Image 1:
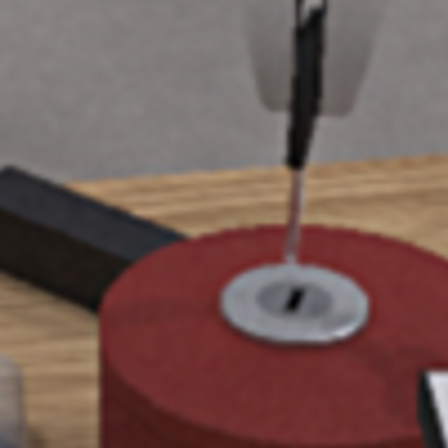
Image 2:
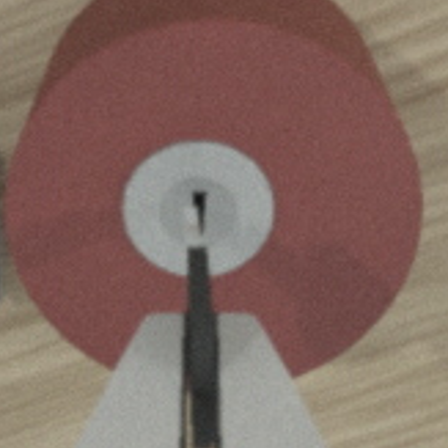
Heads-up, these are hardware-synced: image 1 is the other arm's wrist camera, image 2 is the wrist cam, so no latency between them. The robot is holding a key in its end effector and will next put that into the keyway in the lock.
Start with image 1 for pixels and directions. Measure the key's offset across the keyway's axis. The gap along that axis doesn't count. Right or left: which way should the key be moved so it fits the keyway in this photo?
right
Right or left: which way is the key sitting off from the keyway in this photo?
left
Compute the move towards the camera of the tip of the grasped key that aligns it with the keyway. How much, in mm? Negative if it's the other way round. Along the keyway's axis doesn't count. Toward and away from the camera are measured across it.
+3.4
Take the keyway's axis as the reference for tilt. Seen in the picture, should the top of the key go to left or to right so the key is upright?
left
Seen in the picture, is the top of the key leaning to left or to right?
right
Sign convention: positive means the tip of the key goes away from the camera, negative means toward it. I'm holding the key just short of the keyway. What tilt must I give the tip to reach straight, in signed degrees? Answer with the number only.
-5.2
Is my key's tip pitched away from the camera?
Yes.
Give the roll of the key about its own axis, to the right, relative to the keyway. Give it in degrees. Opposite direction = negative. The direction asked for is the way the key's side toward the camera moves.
+4.2
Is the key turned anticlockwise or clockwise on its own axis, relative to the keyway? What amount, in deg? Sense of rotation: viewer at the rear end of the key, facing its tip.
Anticlockwise, 4.2 degrees
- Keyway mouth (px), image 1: [294, 300]
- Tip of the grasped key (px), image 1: [291, 258]
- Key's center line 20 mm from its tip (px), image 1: [300, 165]
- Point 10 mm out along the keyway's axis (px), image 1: [297, 252]
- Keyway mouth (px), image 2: [198, 212]
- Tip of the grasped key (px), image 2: [190, 214]
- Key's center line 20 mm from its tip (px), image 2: [195, 282]
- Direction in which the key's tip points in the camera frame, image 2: [-0.04, -0.52, 0.86]
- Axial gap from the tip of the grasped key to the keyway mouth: 6.8 mm
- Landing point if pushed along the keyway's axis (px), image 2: [191, 196]
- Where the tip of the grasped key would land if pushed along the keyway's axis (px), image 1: [290, 290]
